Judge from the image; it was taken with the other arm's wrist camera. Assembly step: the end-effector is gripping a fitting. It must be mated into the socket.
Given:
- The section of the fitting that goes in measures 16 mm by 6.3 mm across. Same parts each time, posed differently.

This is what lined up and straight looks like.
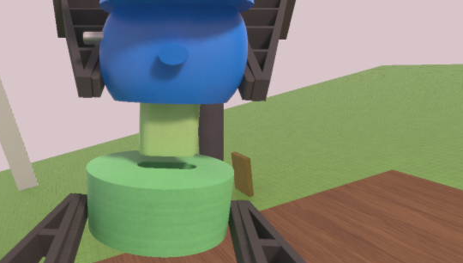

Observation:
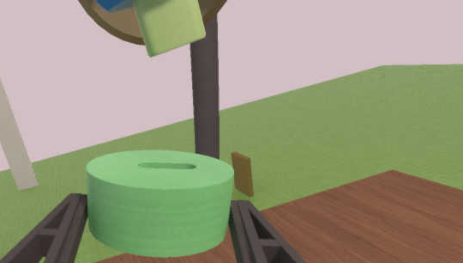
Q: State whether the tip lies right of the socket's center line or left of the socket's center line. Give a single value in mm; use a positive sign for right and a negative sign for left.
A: 1.2
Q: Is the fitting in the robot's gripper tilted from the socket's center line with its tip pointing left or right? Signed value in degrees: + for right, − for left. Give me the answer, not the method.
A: 20
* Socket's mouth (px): [166, 165]
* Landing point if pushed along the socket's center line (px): [171, 159]

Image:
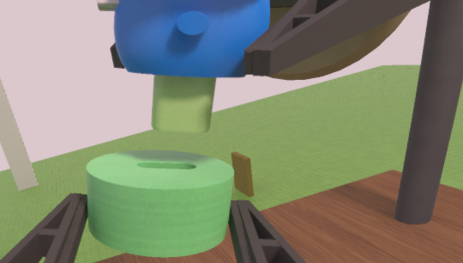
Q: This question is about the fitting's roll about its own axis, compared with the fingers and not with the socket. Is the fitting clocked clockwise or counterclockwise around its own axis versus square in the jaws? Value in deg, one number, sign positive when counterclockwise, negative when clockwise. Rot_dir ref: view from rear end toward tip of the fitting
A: 32
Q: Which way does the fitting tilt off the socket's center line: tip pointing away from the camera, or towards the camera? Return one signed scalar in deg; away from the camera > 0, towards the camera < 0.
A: 4
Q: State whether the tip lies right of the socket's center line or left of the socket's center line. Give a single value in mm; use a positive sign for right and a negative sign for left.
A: 3.1
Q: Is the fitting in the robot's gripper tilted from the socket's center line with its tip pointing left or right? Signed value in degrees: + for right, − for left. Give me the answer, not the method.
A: -2
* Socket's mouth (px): [166, 165]
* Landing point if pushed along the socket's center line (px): [177, 165]

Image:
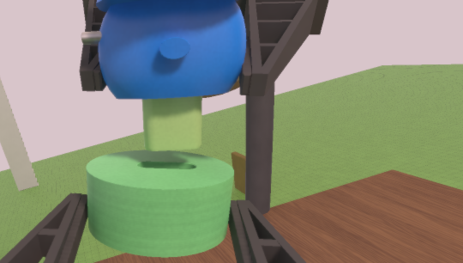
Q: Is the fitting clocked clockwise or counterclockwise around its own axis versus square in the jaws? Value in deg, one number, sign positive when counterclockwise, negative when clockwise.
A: 12
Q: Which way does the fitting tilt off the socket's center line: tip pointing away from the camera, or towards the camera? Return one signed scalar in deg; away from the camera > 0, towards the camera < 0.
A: 1
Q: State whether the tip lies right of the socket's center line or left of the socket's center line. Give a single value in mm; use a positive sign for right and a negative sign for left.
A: 1.4
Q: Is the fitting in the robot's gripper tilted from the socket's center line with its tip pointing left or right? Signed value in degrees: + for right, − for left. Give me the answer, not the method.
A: 4
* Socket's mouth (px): [166, 165]
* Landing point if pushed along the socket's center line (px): [171, 164]

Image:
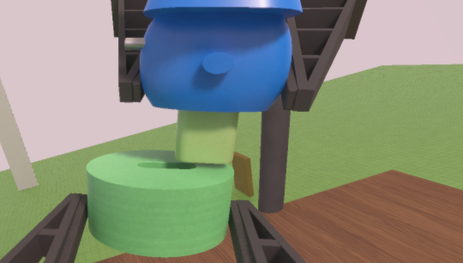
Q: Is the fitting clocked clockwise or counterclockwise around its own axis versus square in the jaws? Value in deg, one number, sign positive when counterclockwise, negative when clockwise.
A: 8
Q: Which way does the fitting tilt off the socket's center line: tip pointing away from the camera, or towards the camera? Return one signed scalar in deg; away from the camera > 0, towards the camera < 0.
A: 1
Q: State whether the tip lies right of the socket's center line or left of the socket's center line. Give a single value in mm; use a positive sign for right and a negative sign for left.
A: 10.1
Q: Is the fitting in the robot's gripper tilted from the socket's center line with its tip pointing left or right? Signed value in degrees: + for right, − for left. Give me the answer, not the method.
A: -1
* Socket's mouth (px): [166, 165]
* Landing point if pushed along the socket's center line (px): [202, 166]

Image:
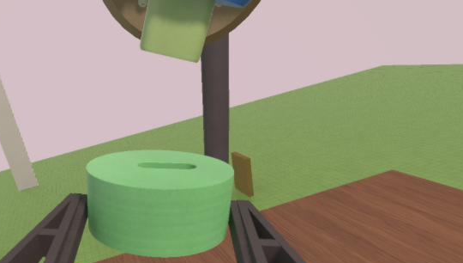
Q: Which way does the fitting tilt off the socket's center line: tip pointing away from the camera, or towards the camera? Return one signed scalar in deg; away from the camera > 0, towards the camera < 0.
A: 4
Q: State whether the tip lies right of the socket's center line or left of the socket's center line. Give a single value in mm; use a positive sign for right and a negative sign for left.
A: -0.8
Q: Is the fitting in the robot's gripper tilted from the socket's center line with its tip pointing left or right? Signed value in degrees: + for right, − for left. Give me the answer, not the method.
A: -12
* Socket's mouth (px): [166, 165]
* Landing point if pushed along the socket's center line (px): [163, 162]

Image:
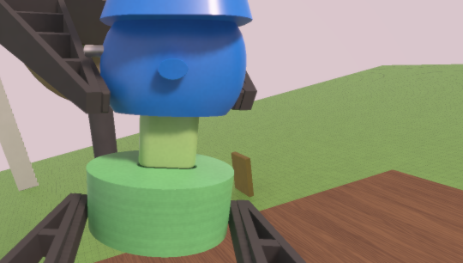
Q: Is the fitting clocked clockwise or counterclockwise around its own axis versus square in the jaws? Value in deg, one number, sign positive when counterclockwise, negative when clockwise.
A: -21
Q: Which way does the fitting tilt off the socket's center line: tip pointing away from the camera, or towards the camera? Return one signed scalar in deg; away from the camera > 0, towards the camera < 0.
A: 0
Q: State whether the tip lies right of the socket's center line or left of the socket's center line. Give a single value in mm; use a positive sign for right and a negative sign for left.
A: 0.0
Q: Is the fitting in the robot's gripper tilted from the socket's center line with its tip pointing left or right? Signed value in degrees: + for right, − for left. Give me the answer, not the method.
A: 0
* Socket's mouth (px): [166, 165]
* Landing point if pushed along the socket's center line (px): [166, 165]

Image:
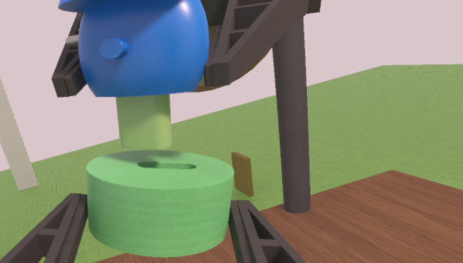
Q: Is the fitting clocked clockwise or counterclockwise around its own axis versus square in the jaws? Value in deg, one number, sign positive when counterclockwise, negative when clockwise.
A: -16
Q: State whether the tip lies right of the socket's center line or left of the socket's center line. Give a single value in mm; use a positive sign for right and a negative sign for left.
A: -6.1
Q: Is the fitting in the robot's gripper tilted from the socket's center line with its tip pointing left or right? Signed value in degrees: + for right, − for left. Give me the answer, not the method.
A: 6
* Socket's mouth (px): [166, 165]
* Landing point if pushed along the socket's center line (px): [145, 164]
